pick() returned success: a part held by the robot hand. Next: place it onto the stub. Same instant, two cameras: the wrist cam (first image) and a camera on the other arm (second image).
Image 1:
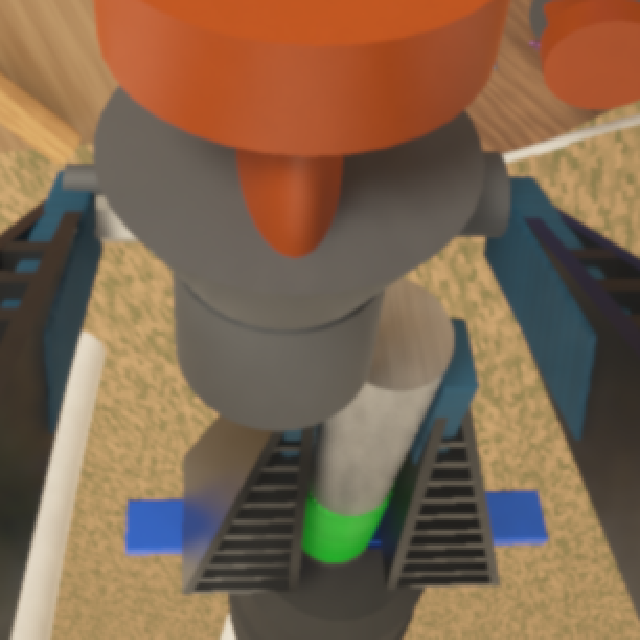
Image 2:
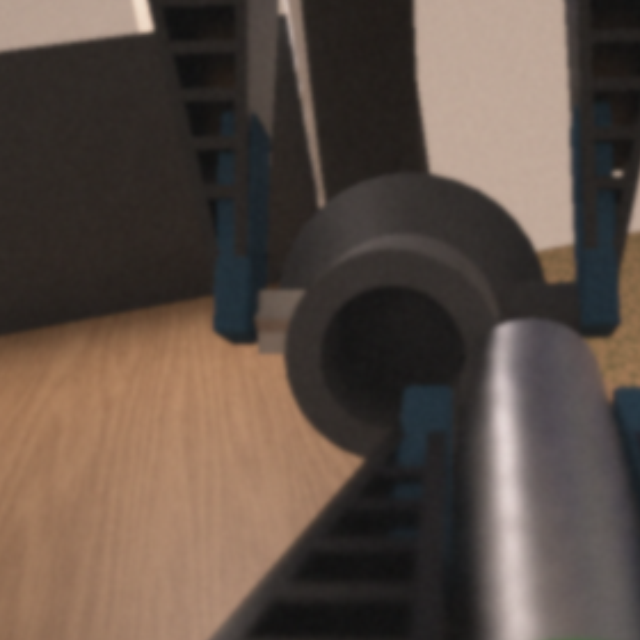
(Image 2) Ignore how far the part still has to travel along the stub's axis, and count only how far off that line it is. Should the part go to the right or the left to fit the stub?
It should go to the right.

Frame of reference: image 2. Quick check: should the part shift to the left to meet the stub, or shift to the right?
It should shift to the right.

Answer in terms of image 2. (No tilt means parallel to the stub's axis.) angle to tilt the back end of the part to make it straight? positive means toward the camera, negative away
+11°

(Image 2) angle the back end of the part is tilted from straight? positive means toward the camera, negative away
-11°

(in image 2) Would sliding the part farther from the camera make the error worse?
No

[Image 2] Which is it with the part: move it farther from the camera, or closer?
Move it farther from the camera, 1.9 mm.

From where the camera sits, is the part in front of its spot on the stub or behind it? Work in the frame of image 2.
in front
